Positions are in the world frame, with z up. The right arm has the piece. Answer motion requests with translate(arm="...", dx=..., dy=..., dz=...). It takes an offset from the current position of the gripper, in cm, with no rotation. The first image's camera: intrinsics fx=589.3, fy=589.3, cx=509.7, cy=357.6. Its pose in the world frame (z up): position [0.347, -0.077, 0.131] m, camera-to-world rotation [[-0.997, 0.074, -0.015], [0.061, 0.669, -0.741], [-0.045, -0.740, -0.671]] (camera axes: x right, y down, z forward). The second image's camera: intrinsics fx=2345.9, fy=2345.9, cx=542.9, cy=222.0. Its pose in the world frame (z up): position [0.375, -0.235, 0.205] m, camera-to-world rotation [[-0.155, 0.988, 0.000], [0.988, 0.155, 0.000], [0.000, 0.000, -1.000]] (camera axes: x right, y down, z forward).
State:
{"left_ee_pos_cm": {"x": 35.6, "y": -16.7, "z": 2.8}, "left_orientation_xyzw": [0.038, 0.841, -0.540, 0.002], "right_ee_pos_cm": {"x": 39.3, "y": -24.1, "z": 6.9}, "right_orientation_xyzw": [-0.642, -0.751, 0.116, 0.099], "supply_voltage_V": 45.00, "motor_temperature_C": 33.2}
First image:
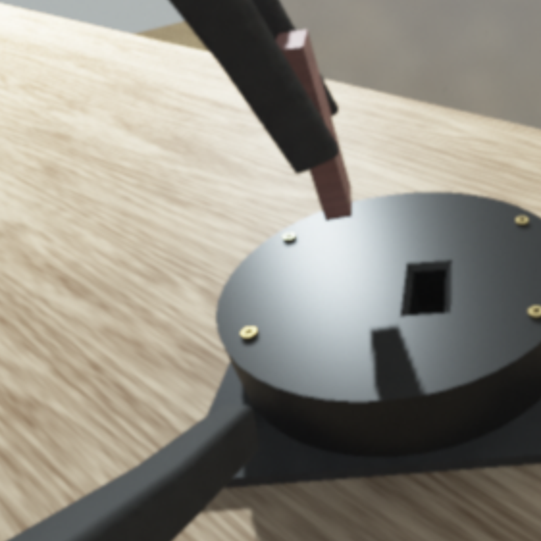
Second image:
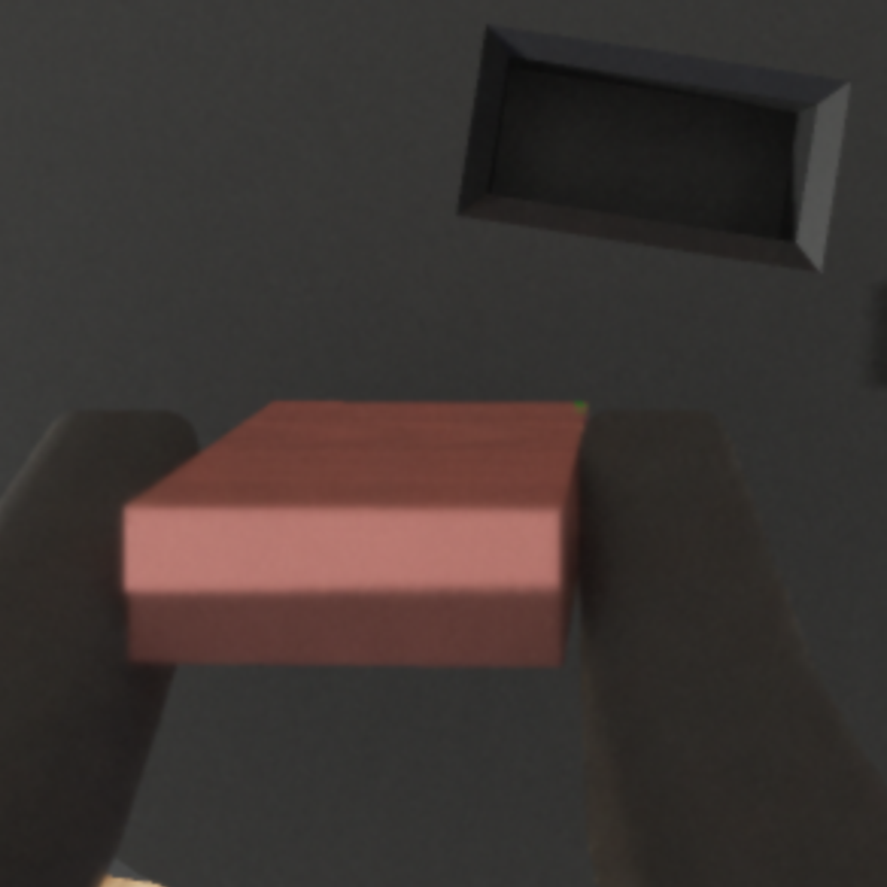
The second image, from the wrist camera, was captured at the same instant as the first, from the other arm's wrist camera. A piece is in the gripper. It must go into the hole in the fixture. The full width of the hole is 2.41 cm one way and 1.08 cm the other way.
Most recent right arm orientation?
[-0.642, -0.751, 0.116, 0.099]
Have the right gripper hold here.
translate(arm="right", dx=0.0, dy=0.0, dz=0.0)
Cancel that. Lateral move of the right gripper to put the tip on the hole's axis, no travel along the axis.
translate(arm="right", dx=-2.3, dy=1.2, dz=0.0)
